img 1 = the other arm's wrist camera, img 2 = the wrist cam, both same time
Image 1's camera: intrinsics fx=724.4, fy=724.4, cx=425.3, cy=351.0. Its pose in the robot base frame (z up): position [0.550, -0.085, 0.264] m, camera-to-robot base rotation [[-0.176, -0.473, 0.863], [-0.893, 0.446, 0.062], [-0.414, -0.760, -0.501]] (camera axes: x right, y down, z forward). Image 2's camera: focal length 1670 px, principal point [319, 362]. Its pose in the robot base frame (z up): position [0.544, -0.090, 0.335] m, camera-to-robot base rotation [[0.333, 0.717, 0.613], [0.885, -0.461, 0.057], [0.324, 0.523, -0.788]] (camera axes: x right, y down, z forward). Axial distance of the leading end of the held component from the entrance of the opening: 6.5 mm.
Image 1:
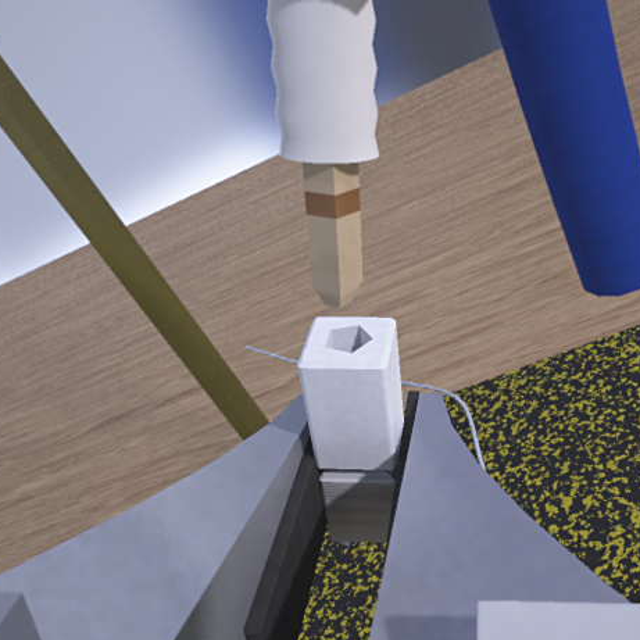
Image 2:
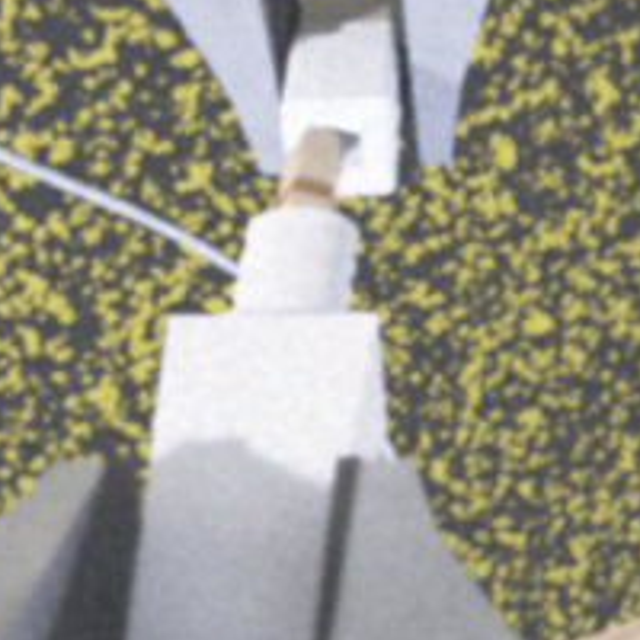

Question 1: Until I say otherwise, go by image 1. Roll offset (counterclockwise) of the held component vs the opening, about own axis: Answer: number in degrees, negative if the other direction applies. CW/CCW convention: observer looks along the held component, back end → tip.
1
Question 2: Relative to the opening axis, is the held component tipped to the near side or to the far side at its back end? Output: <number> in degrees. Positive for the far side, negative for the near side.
6
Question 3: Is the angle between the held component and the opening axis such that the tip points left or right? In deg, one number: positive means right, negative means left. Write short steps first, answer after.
Tip at [337, 301]
20 mm back along its center line: [320, 5]
If it were straight, that would be at [298, 11]
The difference has a component of 23.3 px right
At about 16.96 px/mm, that's 23.3 / 16.96 = 1.4 mm
Its back end leans asin(1.4 / 20) = 4° that way, so its tip points left
Final answer: -4
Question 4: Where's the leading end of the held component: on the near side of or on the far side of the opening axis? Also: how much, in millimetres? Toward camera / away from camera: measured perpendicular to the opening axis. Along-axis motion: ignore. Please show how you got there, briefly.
Image 1: tip at [337, 301], opening at [347, 338]
Image 2: tip at [319, 136], opening at [338, 150]
Let g be the gap along the axis, d the offset away from image 1's camera, and s the offset to the right in image 1
s ≈ -0.4 mm
In image 1 it looks 2.8 mm out along the axis: 0.82 g + 0.58 d = 2.8
In image 2 it looks -0.8 mm out along the axis: 0.45 g + 0.82 d + 0.35 s = -0.8
Solving: g = 6.5 mm, d = -4.4 mm
Final answer: Near side, 4.4 mm
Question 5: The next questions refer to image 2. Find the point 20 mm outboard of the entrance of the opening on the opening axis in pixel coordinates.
[322, 302]
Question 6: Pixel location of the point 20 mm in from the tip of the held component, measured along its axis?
[286, 332]
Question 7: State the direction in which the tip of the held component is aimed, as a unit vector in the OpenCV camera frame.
[0.09, -0.65, 0.76]
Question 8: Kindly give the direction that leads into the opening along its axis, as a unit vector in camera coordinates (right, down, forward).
[0.06, -0.56, 0.83]
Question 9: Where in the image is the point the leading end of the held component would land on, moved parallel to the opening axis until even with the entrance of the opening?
[325, 93]
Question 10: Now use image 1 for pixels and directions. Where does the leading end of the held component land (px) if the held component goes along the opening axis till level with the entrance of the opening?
[347, 370]
